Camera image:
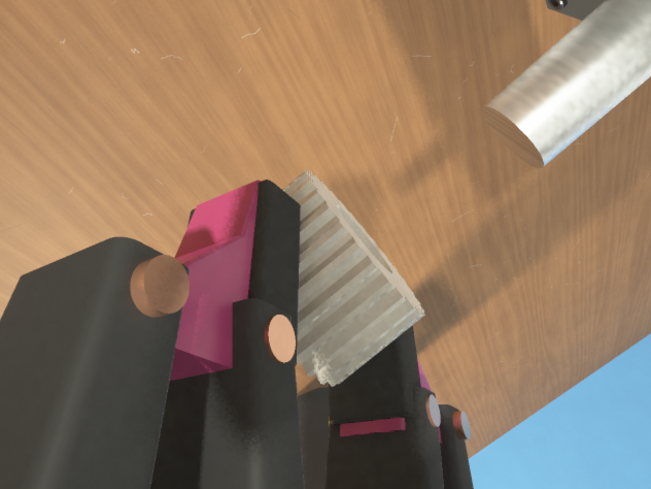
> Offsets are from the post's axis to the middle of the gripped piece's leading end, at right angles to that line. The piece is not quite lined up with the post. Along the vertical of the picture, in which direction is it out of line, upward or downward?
Upward
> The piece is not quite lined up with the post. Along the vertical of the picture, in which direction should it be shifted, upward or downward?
Downward
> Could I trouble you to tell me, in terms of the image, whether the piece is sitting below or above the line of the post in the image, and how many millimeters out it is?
Above, 3 mm
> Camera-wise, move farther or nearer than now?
Farther
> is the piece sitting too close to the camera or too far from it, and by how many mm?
too close to the camera, 6 mm
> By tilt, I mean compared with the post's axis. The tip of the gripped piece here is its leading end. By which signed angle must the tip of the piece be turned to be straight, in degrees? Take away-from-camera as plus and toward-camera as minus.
-2°
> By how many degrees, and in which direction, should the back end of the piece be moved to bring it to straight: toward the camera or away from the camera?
2°, away from the camera
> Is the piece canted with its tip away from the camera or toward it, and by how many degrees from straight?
Tip away from the camera, 2°
